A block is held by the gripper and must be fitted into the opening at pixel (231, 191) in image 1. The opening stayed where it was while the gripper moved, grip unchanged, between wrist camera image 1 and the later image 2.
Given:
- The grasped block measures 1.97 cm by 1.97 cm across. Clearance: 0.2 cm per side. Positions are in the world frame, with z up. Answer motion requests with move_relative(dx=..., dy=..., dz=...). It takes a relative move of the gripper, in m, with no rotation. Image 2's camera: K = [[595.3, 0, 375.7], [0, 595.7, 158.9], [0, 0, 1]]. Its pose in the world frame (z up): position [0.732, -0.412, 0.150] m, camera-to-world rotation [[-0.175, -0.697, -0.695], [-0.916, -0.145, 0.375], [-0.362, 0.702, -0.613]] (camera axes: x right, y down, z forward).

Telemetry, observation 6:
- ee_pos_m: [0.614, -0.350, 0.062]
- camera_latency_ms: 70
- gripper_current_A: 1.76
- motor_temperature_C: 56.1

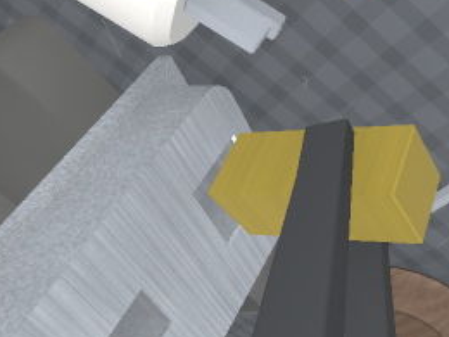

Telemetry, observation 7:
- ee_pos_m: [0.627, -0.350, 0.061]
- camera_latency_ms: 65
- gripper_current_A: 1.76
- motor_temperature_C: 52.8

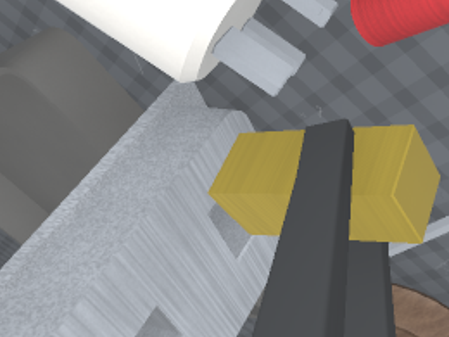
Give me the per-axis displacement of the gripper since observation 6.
[0.013, 0.000, -0.001]

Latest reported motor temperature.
52.8 C

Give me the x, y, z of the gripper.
[0.627, -0.350, 0.061]
